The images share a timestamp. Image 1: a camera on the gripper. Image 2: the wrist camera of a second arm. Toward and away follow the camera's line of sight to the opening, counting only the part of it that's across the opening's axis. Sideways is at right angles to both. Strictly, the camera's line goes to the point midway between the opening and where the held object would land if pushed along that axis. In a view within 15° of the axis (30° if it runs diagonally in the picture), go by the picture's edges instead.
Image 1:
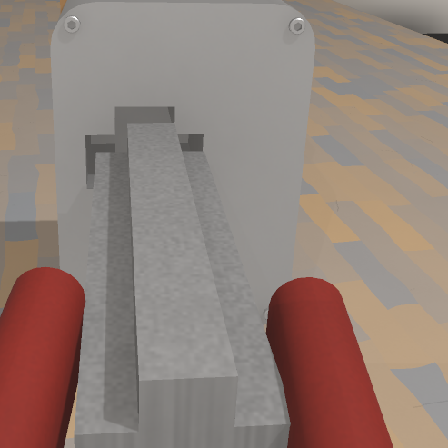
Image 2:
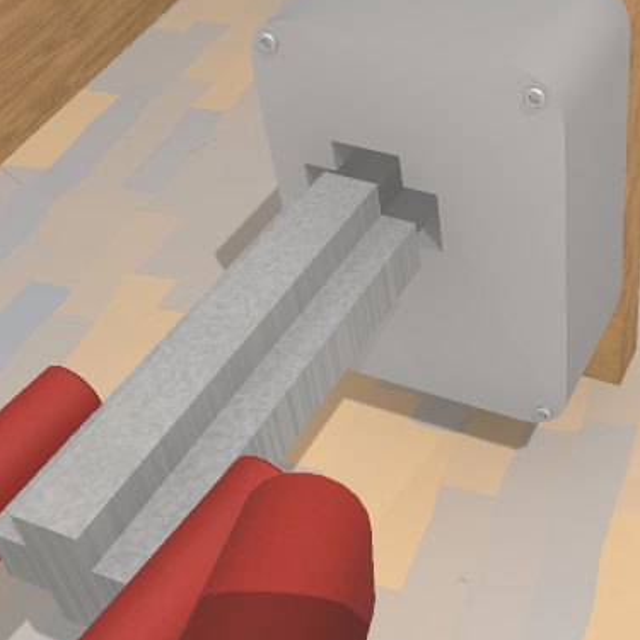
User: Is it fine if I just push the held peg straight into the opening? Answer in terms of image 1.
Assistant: Yes. It's lined up and straight, so guide it straight in.
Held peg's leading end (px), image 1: (150,173)
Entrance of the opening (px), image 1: (144,161)
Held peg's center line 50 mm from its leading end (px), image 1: (164,289)
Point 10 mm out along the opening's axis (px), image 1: (146,177)
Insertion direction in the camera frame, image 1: [-0.09, -0.34, 0.93]
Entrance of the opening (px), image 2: (373,207)
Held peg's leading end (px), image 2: (358,230)
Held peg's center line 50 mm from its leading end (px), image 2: (216,403)
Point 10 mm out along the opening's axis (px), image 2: (350,236)
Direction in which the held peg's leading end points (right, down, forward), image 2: [0.35, -0.59, 0.72]
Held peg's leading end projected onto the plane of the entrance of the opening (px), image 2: (377,207)
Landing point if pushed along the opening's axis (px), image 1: (148,160)
